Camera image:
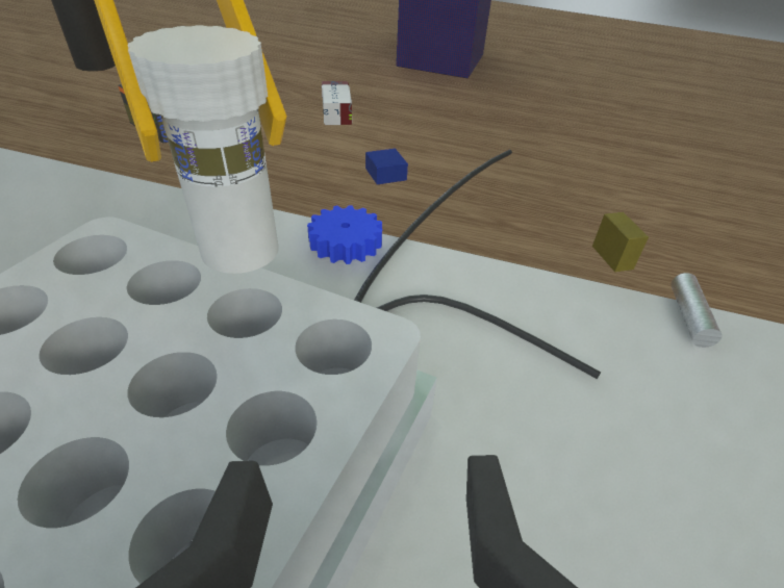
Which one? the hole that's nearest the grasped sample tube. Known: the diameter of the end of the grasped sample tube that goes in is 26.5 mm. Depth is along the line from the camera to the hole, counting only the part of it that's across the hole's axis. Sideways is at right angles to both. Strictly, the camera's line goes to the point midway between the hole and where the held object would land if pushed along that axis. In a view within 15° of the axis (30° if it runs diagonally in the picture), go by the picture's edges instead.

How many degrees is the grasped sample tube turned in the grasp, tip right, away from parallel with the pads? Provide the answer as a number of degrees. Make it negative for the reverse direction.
2
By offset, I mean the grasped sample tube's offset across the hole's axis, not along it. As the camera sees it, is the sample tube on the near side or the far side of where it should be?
the near side
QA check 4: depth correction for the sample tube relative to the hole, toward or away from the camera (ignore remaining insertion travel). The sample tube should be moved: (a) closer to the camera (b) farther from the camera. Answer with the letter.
b
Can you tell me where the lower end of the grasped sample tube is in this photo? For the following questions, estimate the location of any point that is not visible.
[240, 252]
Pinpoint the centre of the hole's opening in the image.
[245, 312]
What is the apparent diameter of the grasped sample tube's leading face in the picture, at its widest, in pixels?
70 px
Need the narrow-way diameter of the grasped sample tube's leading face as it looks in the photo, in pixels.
39 px
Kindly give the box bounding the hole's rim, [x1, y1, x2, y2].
[207, 288, 282, 338]
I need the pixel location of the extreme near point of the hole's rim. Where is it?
[250, 336]
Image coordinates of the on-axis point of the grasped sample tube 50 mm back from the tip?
[210, 111]
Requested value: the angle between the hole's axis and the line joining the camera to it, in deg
48°
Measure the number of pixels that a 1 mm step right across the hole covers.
2.6
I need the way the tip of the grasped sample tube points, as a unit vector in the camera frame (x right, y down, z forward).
[-0.06, 0.72, 0.70]
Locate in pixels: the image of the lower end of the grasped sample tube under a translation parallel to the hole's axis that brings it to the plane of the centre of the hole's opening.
[254, 316]
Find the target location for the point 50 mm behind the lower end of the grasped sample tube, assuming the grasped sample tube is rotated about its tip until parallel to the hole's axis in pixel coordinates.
[211, 111]
